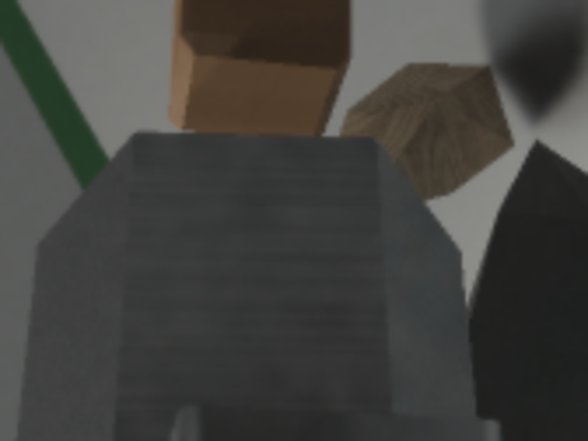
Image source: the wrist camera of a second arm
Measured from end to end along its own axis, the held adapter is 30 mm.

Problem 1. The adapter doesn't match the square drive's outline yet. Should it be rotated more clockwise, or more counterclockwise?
It should be rotated more clockwise.
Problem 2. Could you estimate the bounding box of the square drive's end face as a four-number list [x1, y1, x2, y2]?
[180, 53, 338, 143]
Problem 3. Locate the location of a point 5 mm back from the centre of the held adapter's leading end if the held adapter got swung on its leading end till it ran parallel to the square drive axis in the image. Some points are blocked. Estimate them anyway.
[250, 327]
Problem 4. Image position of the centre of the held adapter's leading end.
[251, 242]
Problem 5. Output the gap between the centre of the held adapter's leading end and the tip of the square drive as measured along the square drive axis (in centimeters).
0.9 cm
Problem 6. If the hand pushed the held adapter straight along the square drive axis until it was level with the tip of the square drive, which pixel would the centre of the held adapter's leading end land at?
[254, 101]
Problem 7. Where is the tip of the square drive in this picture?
[256, 101]
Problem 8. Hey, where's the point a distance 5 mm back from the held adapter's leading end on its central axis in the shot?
[251, 323]
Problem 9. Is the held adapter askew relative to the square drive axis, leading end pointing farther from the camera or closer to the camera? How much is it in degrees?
farther, 6°
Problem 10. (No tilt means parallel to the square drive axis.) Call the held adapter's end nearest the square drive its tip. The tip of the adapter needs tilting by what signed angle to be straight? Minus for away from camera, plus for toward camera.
+6°
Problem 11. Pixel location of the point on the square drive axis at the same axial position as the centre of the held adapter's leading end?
[253, 242]
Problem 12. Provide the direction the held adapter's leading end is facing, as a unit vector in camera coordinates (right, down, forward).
[-0.02, -0.86, 0.50]
